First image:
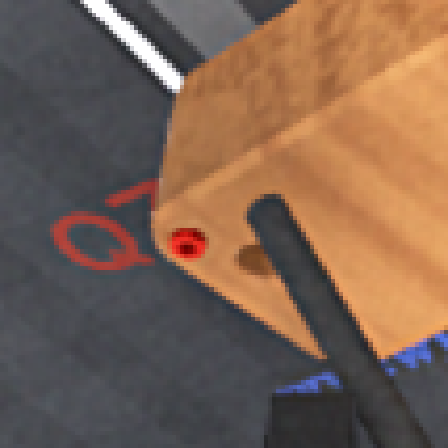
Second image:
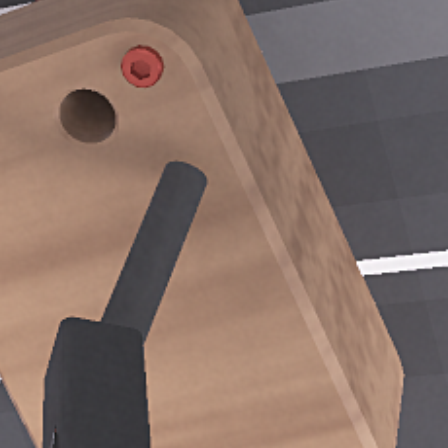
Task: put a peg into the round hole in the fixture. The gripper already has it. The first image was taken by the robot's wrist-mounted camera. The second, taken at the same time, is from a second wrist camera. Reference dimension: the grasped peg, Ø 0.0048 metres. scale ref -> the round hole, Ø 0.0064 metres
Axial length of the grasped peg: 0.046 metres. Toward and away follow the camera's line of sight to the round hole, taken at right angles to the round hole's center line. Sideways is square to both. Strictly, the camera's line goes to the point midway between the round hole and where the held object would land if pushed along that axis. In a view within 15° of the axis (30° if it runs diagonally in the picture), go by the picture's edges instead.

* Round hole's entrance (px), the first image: [262, 263]
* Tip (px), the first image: [264, 209]
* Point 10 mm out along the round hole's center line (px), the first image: [254, 335]
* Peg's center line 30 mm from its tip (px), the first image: [391, 425]
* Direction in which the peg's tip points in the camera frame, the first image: [-0.49, -0.56, 0.67]
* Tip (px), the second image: [186, 175]
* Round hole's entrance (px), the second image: [86, 118]
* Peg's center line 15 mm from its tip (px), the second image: [136, 296]
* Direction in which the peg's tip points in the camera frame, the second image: [0.38, -0.69, 0.61]
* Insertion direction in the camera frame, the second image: [0.28, -0.30, 0.91]
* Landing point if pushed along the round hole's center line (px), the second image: [189, 167]
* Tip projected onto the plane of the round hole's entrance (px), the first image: [266, 196]

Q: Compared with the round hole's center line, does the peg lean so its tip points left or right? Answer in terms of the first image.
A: Left

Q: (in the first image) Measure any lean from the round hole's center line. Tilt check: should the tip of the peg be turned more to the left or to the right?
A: right

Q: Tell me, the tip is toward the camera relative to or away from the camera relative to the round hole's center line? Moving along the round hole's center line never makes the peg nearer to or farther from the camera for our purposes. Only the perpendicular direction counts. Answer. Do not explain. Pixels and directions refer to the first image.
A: Toward

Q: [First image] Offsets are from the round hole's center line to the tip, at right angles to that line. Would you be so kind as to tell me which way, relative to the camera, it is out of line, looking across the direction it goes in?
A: Toward the camera
